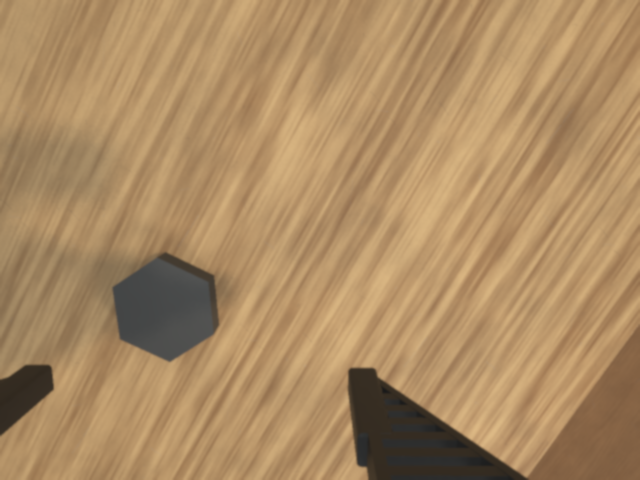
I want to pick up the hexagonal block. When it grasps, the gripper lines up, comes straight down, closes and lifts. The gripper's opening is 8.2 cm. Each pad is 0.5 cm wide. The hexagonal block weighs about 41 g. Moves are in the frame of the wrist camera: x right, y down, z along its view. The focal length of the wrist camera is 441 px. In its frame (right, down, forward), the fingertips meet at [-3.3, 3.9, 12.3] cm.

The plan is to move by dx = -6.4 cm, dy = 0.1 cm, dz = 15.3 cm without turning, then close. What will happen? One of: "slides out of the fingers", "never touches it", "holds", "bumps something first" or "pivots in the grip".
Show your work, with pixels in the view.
Open fingertips: [99, 302] and [230, 304]
Their height above the table: 0.7 cm
Way in: clear.
The fingers overlap it by 0.9 cm from their tips.
Width at the pads: 5.8 cm
Once gripped, the pads press on it head-on.
Weight: about 41 g
Center of mass: [167, 306], 0.2 cm horizontally from the middle of where it's gripped
The pads can hold that.
Answer: holds

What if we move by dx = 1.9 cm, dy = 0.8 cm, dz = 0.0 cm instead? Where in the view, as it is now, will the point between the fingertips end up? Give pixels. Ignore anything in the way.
[269, 408]
